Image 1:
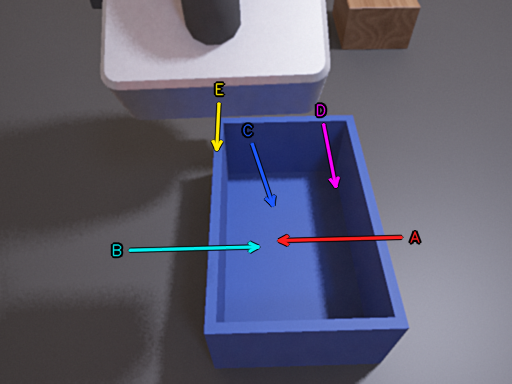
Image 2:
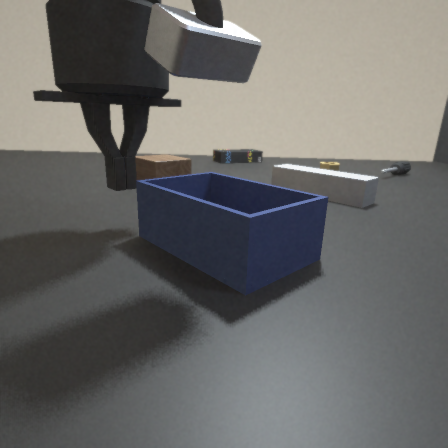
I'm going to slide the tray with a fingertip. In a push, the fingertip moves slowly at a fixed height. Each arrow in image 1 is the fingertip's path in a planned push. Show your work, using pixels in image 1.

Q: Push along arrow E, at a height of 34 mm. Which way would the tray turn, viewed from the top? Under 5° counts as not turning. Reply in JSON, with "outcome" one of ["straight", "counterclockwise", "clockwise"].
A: Center of mass: (289, 234)
Path: (218, 103) to (216, 149)
Looking along the push, its line passes 36 mm right of the center of mass.
Pushing on the right turns it counterclockwise.
Answer: {"outcome": "counterclockwise"}
